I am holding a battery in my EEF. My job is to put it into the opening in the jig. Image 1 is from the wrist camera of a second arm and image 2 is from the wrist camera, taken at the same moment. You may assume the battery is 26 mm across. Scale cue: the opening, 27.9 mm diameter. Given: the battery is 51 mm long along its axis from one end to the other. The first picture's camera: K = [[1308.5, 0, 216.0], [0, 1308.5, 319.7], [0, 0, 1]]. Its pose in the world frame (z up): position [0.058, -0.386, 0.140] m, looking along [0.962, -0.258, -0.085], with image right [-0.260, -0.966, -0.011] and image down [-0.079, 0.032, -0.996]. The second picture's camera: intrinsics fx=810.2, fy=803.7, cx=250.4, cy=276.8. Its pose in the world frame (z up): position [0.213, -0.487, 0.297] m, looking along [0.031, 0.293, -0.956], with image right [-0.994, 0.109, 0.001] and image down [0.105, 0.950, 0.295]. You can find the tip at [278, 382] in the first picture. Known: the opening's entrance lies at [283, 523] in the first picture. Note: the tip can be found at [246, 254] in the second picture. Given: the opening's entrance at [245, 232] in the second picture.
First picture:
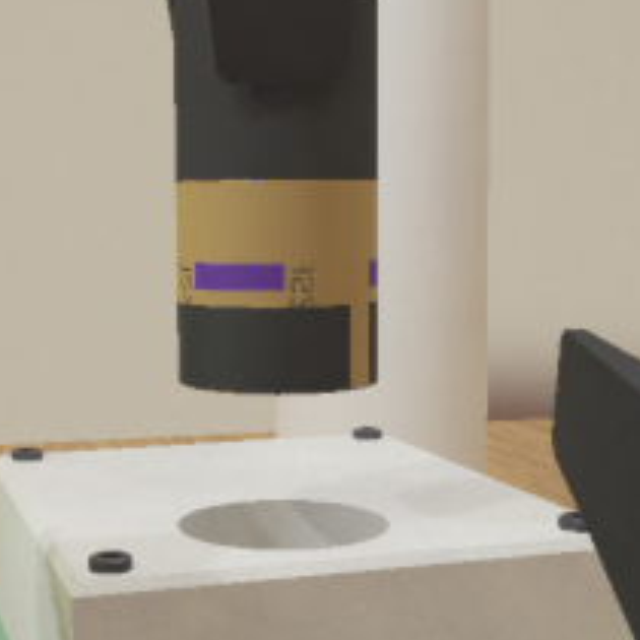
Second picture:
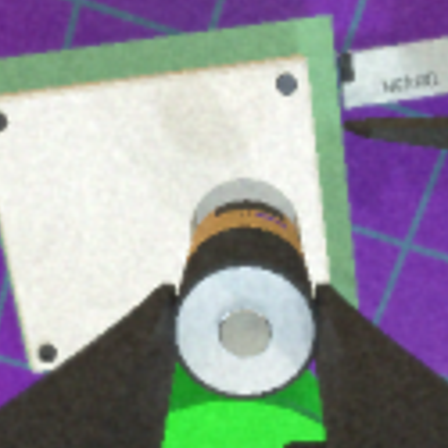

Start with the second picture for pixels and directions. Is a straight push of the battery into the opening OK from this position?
Yes. It's lined up and straight, so guide it straight in.
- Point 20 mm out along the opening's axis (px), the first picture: [282, 372]
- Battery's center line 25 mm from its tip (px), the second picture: [245, 287]
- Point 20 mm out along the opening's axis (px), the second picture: [244, 253]
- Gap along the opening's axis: 18.7 mm
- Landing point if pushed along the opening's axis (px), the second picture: [246, 234]
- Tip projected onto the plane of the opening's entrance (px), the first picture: [279, 524]
